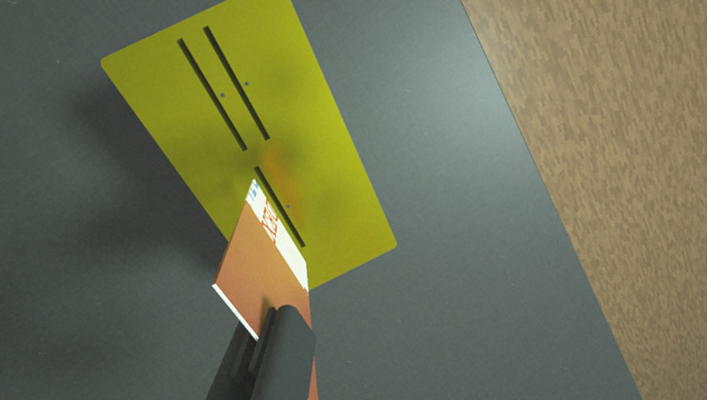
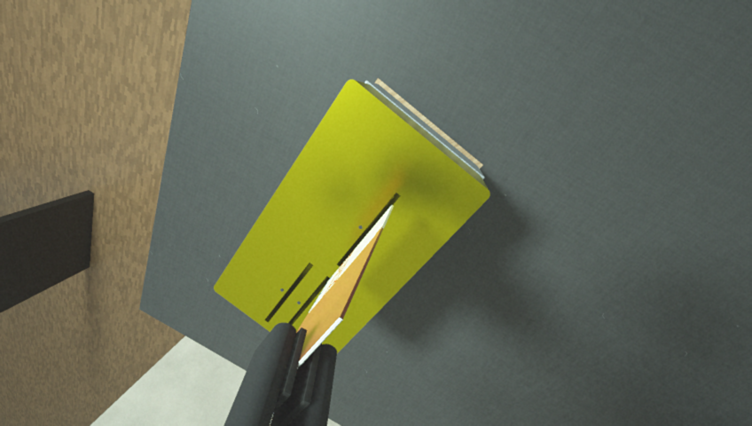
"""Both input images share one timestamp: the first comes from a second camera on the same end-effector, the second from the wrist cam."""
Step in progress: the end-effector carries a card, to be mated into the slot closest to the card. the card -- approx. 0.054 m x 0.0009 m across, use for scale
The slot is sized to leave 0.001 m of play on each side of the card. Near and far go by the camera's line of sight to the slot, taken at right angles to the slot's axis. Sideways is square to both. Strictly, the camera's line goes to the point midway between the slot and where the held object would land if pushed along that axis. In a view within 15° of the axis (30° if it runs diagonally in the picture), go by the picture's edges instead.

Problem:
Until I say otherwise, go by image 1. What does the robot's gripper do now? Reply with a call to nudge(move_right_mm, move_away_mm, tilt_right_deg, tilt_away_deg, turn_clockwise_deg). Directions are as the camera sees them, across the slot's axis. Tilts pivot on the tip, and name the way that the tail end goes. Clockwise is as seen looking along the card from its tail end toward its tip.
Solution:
nudge(-0.3, -0.4, 0, 0, 0)
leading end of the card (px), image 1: (280, 223)
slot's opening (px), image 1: (281, 209)
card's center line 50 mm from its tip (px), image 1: (277, 279)
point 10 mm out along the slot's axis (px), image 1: (280, 216)
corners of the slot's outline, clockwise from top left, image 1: (253, 168), (258, 165), (305, 245), (301, 248)
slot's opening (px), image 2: (366, 232)
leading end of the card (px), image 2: (359, 245)
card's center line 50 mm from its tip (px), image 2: (327, 302)
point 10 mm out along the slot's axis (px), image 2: (362, 239)
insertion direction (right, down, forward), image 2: [0.18, -0.32, 0.93]
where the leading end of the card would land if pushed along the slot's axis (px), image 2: (367, 231)
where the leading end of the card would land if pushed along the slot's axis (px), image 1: (281, 210)

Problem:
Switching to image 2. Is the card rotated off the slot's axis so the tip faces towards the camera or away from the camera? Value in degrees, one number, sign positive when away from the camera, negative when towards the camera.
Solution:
0
